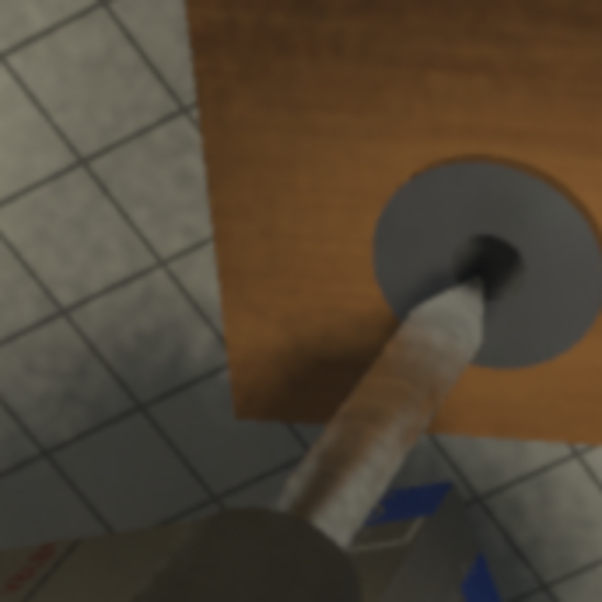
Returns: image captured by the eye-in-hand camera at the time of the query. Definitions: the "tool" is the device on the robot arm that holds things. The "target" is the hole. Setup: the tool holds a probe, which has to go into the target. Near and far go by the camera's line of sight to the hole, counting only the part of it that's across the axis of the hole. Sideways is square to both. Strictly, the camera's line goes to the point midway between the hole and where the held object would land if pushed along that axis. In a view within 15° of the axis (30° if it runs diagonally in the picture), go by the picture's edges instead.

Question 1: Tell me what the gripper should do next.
It's lined up and straight, so slide it straight in.
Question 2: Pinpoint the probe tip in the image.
(478, 282)
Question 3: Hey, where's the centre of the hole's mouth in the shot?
(488, 267)
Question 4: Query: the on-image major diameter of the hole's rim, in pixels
78
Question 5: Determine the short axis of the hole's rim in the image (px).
64
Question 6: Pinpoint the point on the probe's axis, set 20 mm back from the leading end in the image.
(368, 440)
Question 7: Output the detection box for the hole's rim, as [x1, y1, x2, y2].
[451, 234, 526, 301]
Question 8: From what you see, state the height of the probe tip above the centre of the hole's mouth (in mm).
2
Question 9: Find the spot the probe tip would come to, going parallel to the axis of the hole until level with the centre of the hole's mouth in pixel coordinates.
(489, 267)
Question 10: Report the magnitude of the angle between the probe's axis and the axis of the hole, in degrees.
1
